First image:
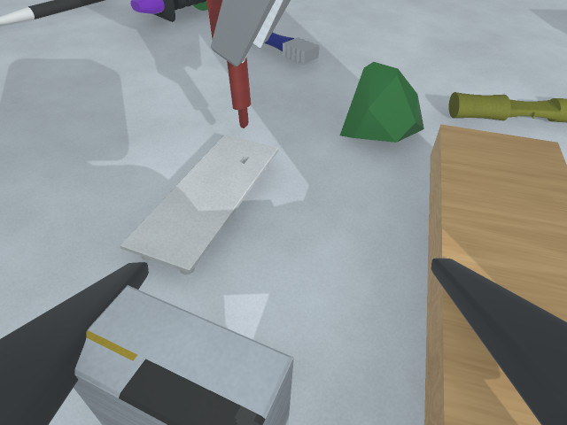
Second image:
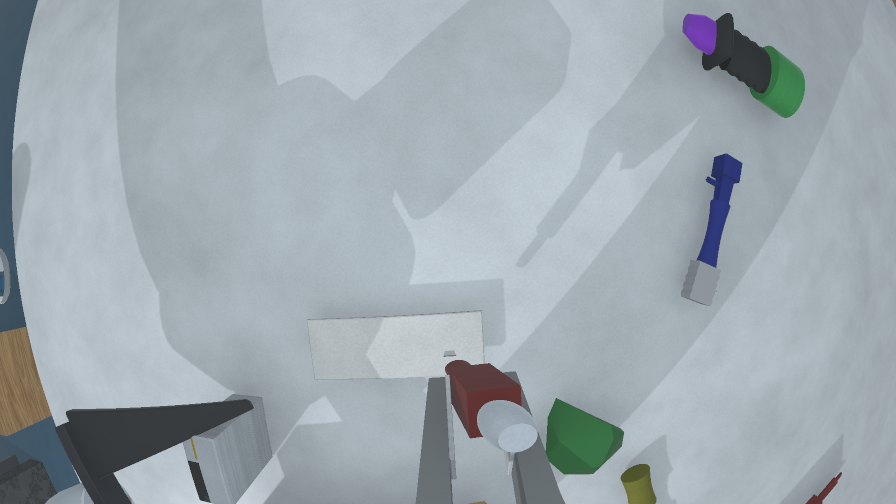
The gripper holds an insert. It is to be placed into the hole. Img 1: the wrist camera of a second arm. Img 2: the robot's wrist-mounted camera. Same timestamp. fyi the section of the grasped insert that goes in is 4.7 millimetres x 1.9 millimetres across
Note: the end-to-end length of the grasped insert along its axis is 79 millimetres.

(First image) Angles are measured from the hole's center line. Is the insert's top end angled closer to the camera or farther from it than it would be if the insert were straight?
It's angled farther from the camera.
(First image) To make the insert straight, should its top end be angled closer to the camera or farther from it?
It should be angled closer to the camera.
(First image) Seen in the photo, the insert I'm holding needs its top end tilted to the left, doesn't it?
No
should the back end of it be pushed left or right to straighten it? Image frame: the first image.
right
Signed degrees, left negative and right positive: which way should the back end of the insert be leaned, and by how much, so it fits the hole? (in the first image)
+3°
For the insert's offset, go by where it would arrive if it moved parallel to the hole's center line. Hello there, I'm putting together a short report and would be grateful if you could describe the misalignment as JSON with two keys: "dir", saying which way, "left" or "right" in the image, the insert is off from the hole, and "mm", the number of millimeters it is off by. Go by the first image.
{"dir": "right", "mm": 0.7}
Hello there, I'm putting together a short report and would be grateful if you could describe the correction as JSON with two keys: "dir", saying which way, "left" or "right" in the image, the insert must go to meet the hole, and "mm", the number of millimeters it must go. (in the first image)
{"dir": "left", "mm": 0.7}
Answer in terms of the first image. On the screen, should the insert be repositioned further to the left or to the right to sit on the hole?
It should be repositioned further to the left.
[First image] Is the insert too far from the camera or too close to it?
Too far from the camera, by 1.4 mm.
